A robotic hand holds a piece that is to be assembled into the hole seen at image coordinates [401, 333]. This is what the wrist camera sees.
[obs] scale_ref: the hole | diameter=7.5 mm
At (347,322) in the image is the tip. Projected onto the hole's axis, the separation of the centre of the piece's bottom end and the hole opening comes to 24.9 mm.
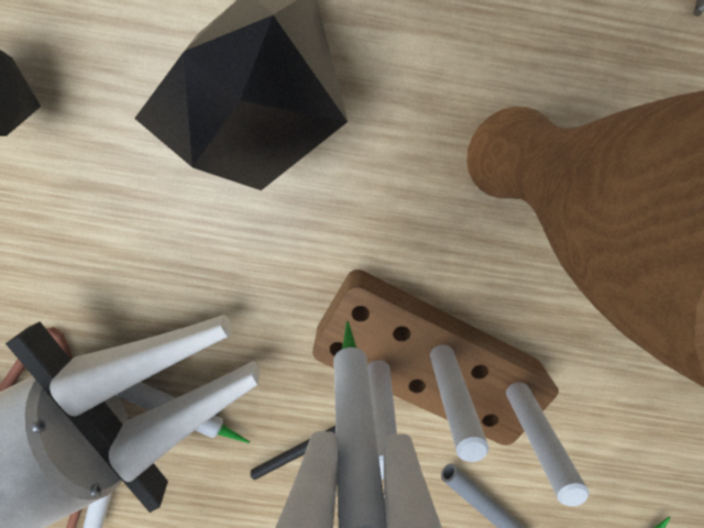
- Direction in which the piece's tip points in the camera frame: [-0.06, -0.50, 0.86]
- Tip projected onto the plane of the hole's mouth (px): (349,290)
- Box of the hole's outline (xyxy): [392, 326, 410, 341]
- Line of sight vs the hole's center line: 32 deg
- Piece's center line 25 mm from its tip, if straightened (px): (345,367)
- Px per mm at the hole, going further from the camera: 2.1
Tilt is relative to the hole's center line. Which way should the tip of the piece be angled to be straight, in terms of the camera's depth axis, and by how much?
Away from the camera, 8°
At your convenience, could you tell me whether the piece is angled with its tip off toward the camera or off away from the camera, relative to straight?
Toward
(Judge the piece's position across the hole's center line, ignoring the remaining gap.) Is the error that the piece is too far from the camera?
No
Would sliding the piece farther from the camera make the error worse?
No
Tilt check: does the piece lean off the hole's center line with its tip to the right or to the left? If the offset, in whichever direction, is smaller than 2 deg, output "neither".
Left
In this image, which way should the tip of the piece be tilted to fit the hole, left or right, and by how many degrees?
Right, 3 degrees
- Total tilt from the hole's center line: 9 deg
